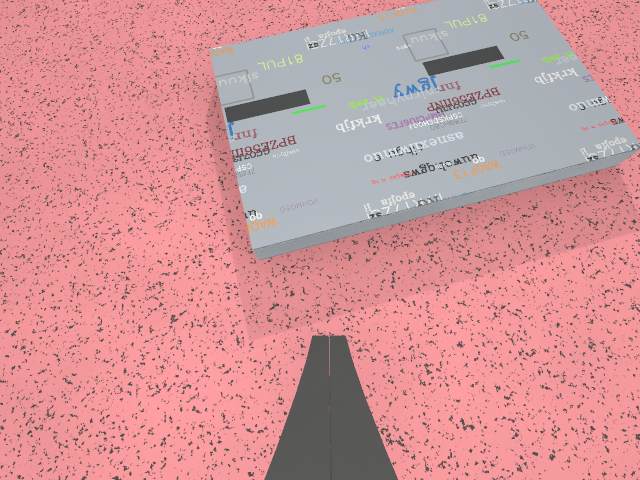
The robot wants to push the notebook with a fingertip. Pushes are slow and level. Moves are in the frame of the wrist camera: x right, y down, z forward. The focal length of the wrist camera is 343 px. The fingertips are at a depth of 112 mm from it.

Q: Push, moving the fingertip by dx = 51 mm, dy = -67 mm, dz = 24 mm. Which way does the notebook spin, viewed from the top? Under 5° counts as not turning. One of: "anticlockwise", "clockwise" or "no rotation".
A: anticlockwise
